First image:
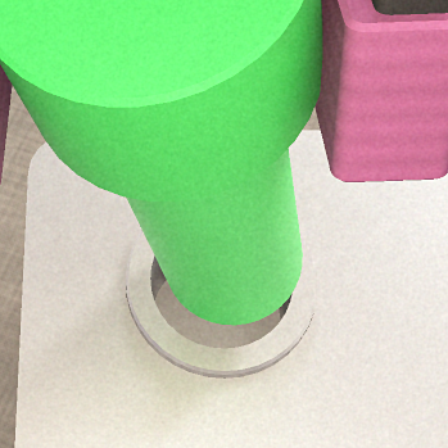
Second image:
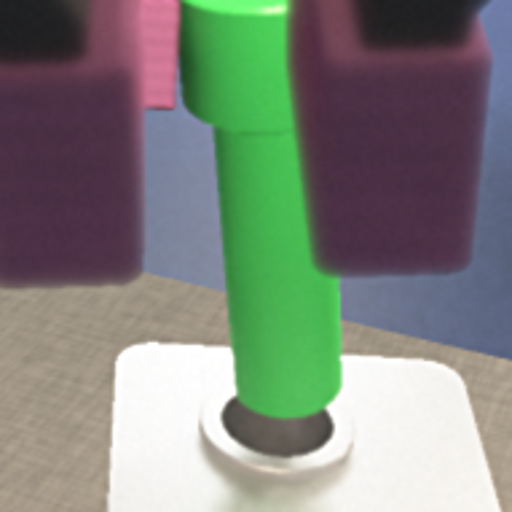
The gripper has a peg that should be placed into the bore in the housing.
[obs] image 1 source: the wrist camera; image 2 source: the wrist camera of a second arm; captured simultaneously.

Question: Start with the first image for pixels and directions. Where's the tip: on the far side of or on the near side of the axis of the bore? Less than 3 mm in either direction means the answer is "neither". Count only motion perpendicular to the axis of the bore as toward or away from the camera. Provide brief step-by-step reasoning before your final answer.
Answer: The first image: tip at (233, 259), bore at (221, 278)
The second image: tip at (288, 386), bore at (277, 420)
Let g be the gap along the axis, d the offset away from the first image's camera, and s the offset to the right in the first image
s ≈ 1.2 mm
In the first image it looks 2.8 mm out along the axis: 0.34 g + 0.94 d - 0.01 s = 2.8
In the second image it looks 6.0 mm out along the axis: 0.81 g + 0.59 d - 0.03 s = 6.0
Solving: g = 7.2 mm, d = 0.4 mm
So: neither
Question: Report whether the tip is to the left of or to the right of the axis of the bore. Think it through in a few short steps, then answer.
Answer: Tip at (233, 259), bore at (221, 278)
Gap along the axis ≈ 7.2 mm
Pushed straight in, it lands at (230, 277)
Its miss has a component of 8.4 px right
Scale that way ≈ 7.07 px/mm
Offset = 8.4 / 7.07 = 1.2 mm
So: right
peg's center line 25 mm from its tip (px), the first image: (212, 191)
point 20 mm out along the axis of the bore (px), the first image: (229, 225)
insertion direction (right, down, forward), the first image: [0.03, 0.48, 0.88]
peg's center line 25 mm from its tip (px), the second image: (281, 265)
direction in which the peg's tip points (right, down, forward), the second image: [0.09, 0.87, 0.48]
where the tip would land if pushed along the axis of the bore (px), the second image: (284, 420)
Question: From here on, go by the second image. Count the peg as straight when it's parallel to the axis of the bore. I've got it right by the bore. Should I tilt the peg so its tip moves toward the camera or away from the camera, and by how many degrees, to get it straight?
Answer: Tip toward the camera, 3°
